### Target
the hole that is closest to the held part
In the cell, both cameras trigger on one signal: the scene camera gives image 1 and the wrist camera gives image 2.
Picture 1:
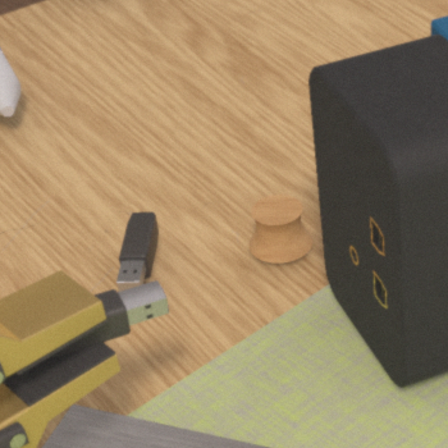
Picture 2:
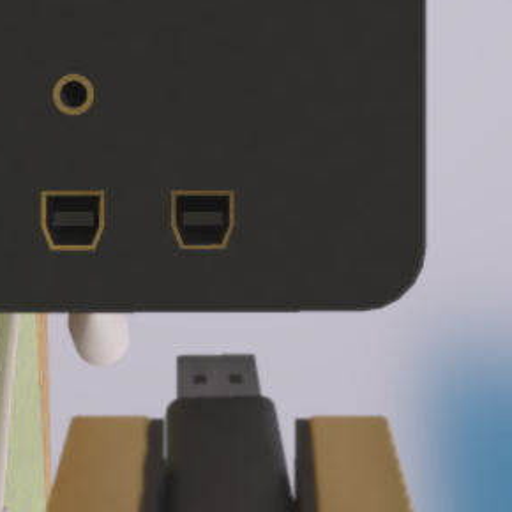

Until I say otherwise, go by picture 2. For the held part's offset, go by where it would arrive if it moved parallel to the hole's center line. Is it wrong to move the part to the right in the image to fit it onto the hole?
Yes
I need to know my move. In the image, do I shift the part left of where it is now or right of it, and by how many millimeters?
Left of it, 1.2 mm
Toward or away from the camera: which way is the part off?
Toward the camera
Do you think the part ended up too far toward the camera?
Yes
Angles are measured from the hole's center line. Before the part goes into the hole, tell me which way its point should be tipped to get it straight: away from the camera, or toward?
Away
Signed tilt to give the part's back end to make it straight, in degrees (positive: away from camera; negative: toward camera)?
-2°
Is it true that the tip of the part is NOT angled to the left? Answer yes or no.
no
